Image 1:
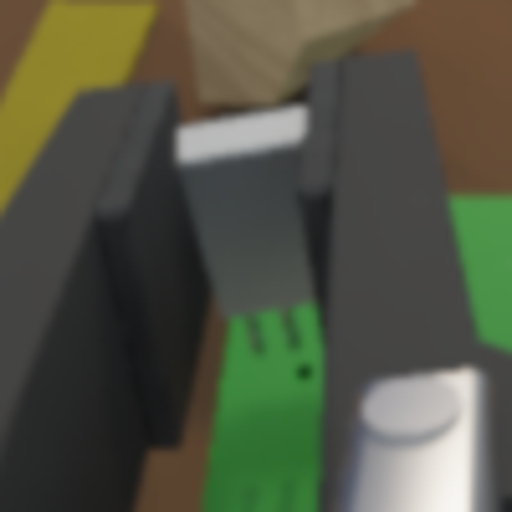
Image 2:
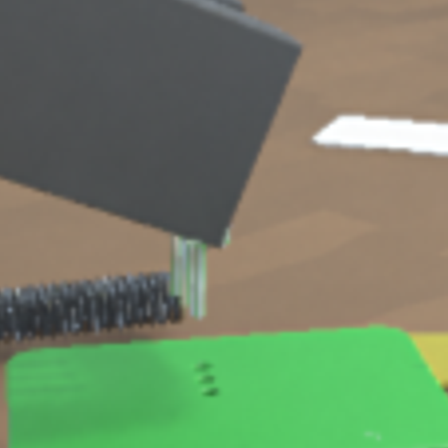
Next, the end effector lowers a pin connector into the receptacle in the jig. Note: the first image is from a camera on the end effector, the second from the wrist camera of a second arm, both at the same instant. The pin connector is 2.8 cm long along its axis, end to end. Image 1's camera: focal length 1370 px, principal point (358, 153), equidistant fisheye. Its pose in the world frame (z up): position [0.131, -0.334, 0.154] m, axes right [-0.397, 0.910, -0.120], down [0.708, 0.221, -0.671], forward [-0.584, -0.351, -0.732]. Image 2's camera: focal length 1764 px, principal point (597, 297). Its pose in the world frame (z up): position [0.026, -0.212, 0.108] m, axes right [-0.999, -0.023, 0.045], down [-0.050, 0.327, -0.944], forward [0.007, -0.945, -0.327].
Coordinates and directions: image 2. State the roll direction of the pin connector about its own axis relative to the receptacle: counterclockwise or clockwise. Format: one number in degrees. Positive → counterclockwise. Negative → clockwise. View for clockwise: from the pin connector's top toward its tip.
12
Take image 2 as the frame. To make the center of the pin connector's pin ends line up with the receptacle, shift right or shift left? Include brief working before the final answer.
Tip at (186, 304), receptacle at (205, 378)
Gap along the axis ≈ 7.1 mm
Pushed straight in, it lands at (188, 368)
Its miss has a component of 17.4 px left
Scale that way ≈ 9.93 px/mm
Offset = 17.4 / 9.93 = 1.8 mm
Final answer: Right
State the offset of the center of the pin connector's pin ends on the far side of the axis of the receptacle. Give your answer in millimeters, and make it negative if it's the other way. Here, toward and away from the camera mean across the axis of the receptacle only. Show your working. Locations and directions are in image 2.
Image 2: tip at (186, 304), receptacle at (205, 378)
Image 1: tip at (295, 345), receptacle at (337, 372)
Let g be the gap along the axis, d the offset away from image 2's camera, and s the offset to the right in image 2
s ≈ -1.8 mm
In image 2 it looks 7.6 mm out along the axis: 0.93 g + 0.37 d = 7.6
In image 1 it looks -3.3 mm across the axis (right is positive): -0.93 d + 0.36 s = -3.3
Solving: g = 7.0 mm, d = 2.9 mm
Final answer: 2.9
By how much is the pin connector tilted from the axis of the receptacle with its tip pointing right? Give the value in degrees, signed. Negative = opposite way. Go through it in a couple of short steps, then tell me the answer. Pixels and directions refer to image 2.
Tip at (186, 304)
10 mm back along its center line: (190, 209)
If it were straight, that would be at (182, 209)
The difference has a component of 7.5 px right
At about 10.18 px/mm, that's 7.5 / 10.18 = 0.7 mm
Its top leans asin(0.7 / 10) = 4° that way, so its tip points left
Final answer: -4
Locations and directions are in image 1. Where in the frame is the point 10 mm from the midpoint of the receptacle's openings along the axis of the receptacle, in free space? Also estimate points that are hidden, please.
(323, 315)
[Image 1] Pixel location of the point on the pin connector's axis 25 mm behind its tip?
(250, 159)
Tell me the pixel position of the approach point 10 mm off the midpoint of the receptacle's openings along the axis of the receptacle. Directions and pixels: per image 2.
(203, 285)
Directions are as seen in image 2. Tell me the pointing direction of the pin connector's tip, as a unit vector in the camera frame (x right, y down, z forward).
[-0.11, 0.95, 0.30]
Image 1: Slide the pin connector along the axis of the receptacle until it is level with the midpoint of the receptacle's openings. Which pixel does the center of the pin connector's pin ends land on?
(306, 384)
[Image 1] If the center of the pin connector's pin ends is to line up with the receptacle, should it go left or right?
Right
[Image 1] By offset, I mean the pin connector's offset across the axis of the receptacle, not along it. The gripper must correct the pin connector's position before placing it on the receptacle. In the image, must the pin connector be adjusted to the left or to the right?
To the right
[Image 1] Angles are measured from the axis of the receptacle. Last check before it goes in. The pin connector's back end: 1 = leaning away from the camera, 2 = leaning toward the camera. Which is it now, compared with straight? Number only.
1
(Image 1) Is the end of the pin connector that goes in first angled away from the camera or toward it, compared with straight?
toward
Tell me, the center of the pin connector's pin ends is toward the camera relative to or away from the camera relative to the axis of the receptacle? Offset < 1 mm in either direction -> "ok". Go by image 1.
ok
